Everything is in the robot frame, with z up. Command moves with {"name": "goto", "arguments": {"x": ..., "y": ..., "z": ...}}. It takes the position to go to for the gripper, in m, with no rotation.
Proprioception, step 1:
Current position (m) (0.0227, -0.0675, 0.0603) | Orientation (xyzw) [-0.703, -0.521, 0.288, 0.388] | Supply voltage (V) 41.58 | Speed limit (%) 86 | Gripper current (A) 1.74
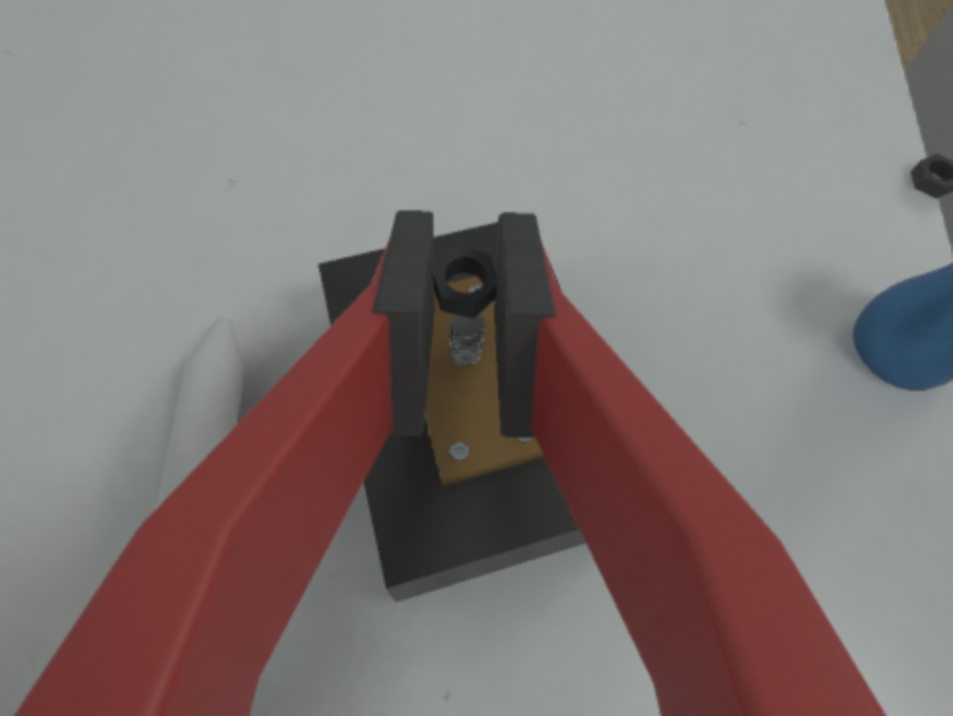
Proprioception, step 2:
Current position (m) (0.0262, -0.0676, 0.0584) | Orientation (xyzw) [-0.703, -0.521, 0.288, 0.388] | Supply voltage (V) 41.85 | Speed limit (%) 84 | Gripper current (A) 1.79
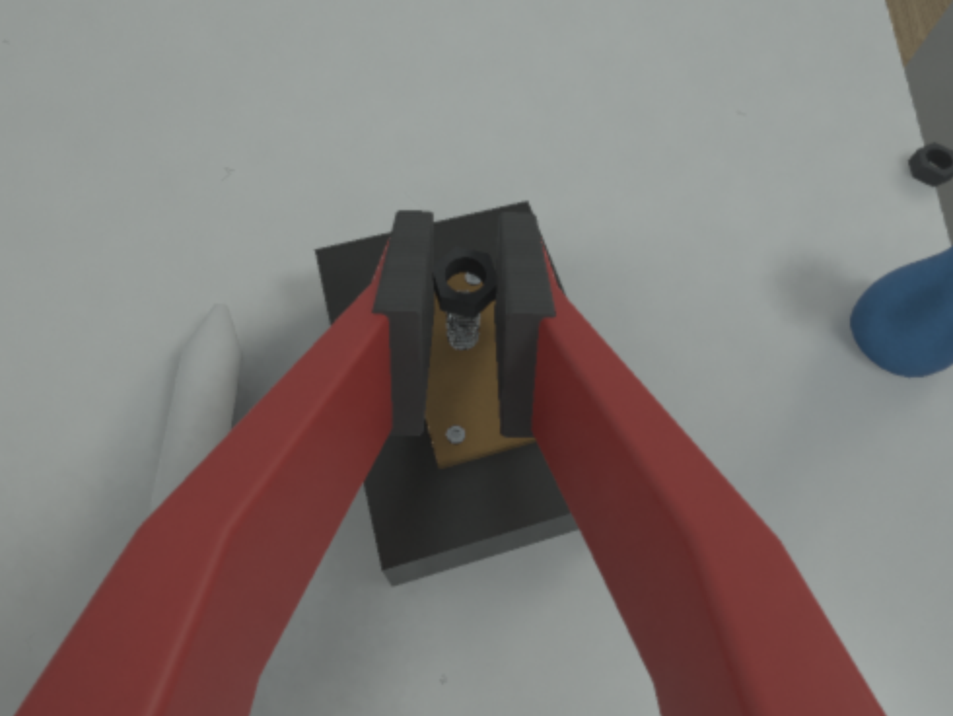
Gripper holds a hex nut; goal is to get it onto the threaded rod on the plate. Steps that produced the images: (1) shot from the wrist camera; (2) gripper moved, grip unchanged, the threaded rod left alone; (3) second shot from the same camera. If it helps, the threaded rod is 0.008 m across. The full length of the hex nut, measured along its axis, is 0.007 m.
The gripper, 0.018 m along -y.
{"name": "goto", "arguments": {"x": 0.0262, "y": -0.0856, "z": 0.0584}}
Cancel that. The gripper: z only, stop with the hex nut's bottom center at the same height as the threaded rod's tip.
{"name": "goto", "arguments": {"x": 0.0262, "y": -0.0676, "z": 0.0517}}
